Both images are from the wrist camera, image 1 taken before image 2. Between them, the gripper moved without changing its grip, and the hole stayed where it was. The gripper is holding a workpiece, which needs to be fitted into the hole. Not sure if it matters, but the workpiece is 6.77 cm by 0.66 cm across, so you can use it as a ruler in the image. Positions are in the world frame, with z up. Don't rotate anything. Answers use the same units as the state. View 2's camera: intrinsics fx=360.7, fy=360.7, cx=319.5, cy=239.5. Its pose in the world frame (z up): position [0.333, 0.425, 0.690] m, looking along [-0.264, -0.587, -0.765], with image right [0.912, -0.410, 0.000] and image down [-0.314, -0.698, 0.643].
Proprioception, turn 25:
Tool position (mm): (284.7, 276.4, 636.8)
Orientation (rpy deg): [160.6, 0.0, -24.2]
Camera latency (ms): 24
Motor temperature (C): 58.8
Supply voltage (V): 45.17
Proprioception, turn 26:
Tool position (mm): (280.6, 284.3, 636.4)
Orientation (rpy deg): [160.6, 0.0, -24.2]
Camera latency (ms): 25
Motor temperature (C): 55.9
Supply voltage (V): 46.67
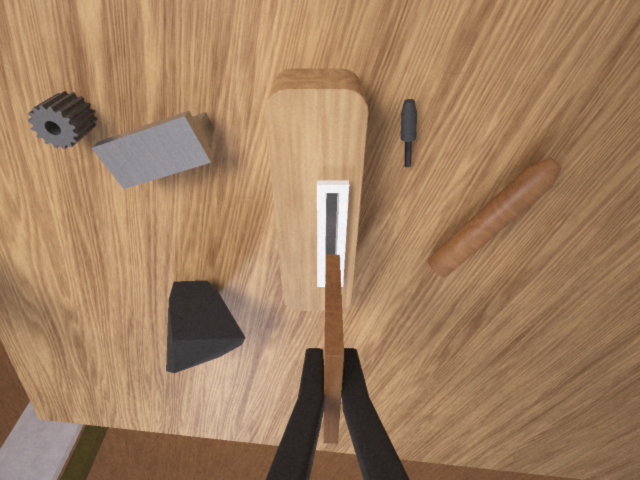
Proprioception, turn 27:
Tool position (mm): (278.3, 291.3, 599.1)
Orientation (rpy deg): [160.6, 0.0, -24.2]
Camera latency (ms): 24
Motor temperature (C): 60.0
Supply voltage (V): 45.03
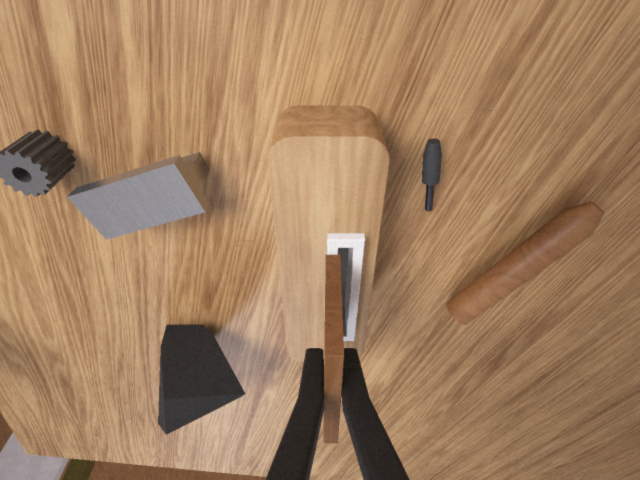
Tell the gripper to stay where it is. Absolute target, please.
(278.3, 291.3, 599.1)
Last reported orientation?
[160.6, 0.0, -24.2]
